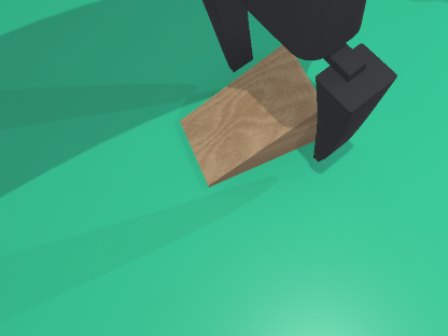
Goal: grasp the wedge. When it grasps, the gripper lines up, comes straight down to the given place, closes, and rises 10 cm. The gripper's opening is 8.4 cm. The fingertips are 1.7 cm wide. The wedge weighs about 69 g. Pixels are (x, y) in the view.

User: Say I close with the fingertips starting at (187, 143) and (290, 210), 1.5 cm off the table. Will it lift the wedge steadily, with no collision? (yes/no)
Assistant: no
